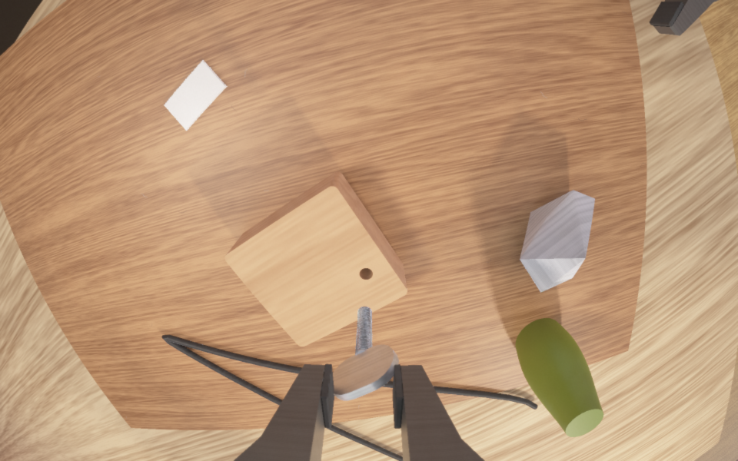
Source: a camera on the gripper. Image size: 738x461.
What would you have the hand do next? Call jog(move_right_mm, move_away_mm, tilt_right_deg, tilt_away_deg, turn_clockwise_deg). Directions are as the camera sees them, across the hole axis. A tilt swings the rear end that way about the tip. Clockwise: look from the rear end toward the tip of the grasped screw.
jog(0.0, 0.0, 0, 0, 0)

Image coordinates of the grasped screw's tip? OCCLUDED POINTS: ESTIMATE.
(365,311)

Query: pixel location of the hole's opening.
(366,273)

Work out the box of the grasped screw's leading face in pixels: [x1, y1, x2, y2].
[357, 305, 372, 317]

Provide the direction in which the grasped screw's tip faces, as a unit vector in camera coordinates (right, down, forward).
[0.00, -0.38, 0.93]

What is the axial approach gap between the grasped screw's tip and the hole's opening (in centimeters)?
3.21 cm

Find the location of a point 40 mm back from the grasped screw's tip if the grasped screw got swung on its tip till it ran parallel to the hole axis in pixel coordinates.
(363,381)

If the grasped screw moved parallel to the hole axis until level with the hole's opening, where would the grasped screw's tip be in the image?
(366,273)
